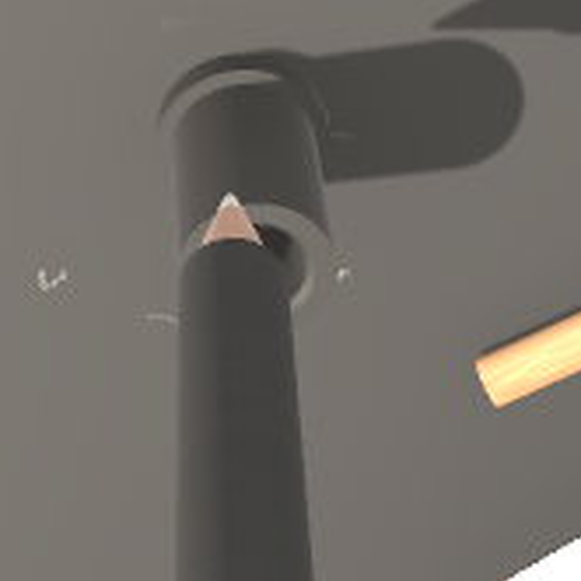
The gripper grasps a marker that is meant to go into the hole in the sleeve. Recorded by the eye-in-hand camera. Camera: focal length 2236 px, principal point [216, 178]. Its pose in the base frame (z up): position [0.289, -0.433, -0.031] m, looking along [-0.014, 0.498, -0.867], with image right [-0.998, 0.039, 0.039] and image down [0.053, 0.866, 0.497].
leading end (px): [230, 198]
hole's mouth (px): [256, 273]
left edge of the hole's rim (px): [205, 278]
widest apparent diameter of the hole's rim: 103 px
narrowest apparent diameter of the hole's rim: 87 px
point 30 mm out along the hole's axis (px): [271, 421]
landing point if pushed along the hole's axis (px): [229, 193]

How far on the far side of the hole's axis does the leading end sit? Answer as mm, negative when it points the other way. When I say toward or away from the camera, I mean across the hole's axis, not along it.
-11.4

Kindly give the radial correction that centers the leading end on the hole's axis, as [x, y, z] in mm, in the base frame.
[-2.8, 11.3, 0.0]

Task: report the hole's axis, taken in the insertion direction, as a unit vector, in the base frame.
[0.00, 0.00, -1.00]

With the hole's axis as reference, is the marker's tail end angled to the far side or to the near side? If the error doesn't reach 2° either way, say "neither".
near side

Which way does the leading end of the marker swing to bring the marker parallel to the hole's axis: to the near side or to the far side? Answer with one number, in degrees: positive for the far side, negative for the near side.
-5

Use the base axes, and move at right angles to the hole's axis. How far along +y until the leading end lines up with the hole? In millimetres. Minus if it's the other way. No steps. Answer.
+11.3

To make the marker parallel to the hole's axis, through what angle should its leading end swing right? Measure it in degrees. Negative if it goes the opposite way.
-1

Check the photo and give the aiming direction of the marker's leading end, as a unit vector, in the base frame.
[-0.03, 0.09, -1.00]
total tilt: 5°
